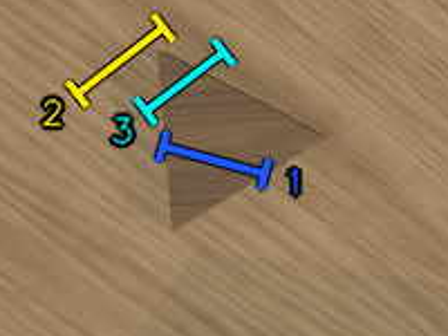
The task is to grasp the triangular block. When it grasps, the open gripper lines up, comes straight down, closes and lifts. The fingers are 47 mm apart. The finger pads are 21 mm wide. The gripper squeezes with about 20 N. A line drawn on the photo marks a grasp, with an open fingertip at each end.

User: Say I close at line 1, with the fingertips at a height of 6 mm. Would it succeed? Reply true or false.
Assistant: false
